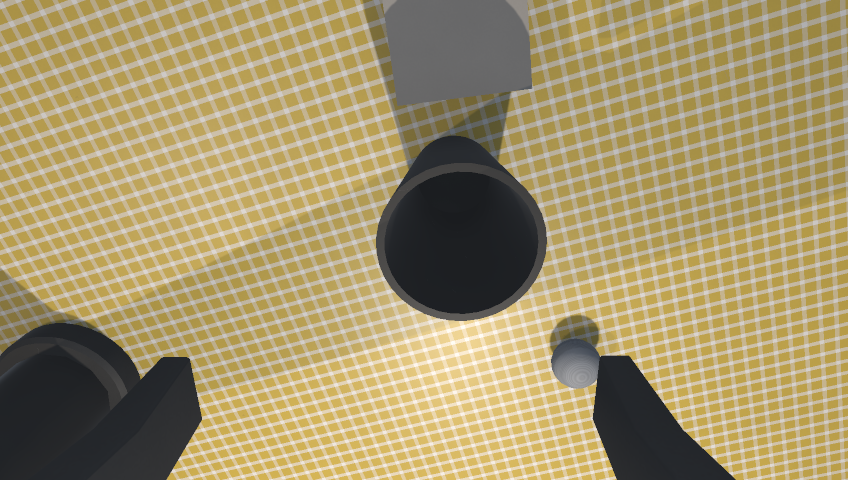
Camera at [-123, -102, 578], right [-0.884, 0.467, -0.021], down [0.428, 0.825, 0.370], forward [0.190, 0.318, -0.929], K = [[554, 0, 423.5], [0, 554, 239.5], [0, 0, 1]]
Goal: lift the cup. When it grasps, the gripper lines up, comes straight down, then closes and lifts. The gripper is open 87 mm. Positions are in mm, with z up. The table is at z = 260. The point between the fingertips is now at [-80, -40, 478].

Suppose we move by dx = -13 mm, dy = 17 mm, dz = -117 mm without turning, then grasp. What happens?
It's held firmly, and lifts cleanly.
